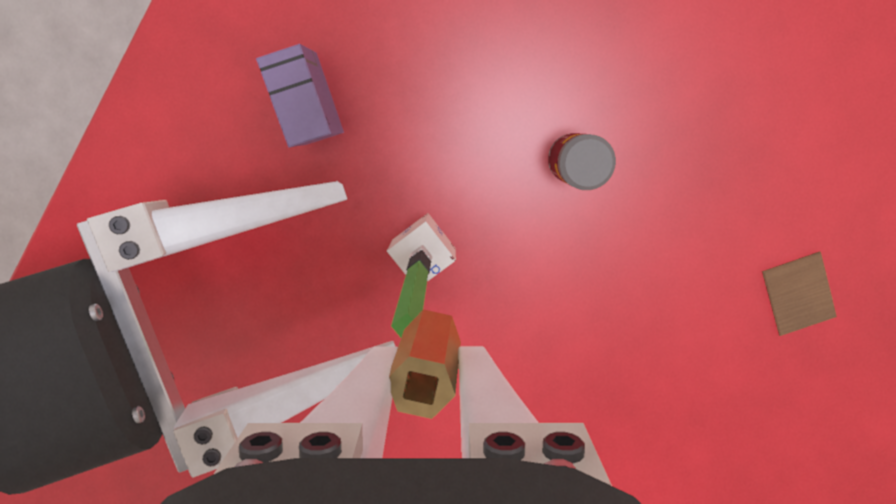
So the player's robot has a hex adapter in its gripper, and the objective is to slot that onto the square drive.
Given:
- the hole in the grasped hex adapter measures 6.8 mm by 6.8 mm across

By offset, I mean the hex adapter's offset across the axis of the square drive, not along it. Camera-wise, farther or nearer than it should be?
Nearer
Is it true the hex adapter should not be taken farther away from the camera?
No
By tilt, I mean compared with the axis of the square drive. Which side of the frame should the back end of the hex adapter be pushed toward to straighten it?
Right
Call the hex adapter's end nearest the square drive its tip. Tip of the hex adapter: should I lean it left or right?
Left.
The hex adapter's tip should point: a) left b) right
a
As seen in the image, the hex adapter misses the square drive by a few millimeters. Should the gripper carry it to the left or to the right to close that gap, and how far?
To the left, 7.7 mm
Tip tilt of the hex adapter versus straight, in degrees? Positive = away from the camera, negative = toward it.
-2°
